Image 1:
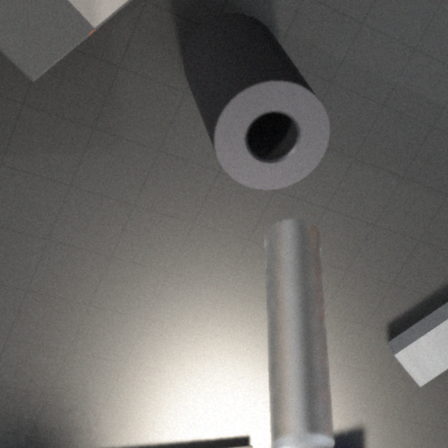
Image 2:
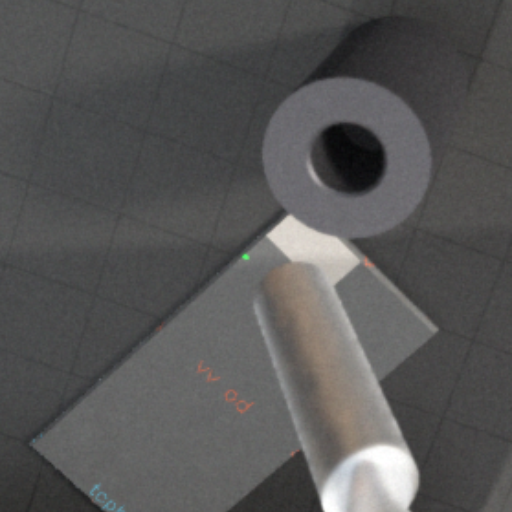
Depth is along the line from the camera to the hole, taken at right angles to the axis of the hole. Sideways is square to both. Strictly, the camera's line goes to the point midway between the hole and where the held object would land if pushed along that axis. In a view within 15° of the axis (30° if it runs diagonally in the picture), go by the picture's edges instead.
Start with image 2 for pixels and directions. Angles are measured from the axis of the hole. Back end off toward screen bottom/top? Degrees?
Toward screen bottom, 8°
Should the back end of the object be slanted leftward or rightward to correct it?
It should be slanted leftward.
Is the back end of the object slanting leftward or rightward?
It slants rightward.
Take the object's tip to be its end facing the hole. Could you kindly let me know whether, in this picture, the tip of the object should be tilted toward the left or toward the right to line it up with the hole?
The tip should be tilted toward the right.
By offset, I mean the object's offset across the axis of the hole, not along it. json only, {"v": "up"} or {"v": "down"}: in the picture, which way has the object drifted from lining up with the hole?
{"v": "down"}
